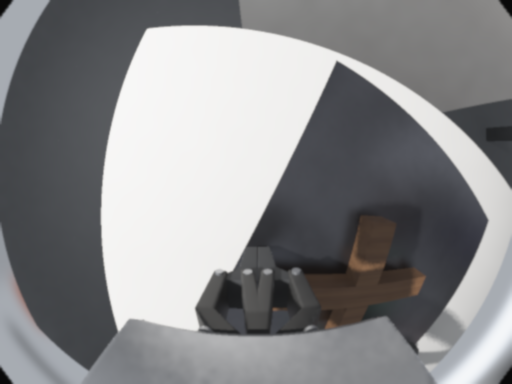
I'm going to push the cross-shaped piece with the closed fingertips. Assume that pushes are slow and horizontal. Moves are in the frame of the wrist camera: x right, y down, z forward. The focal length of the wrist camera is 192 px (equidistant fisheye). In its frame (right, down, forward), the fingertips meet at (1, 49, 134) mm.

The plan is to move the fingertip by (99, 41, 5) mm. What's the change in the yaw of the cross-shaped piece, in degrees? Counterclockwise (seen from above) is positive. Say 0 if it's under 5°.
0

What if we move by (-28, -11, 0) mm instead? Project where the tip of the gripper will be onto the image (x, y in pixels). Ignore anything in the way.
(218, 244)
